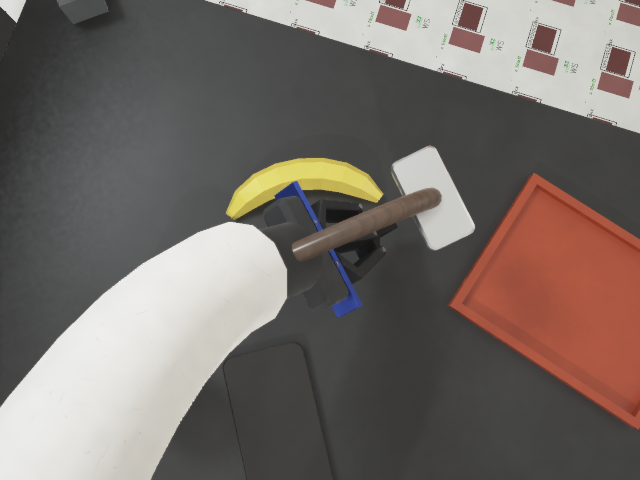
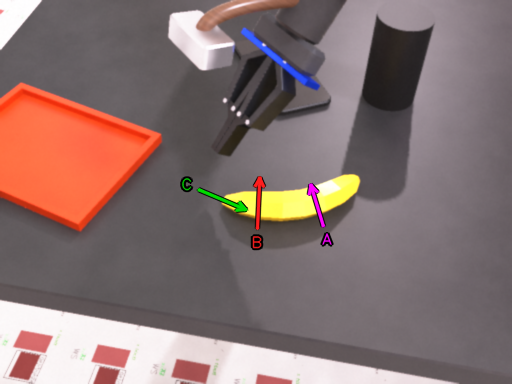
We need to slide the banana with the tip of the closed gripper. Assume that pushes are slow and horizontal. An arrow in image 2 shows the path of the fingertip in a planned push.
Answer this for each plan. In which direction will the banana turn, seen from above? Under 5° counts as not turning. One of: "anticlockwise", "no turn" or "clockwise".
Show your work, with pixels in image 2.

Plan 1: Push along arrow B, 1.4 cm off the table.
Center of mass: [298, 200]
Path: [257, 228] to [259, 178]
Looking along the push, its line passes 4.1 cm left of the center of mass.
Pushing on the left turns it clockwise.
Answer: clockwise
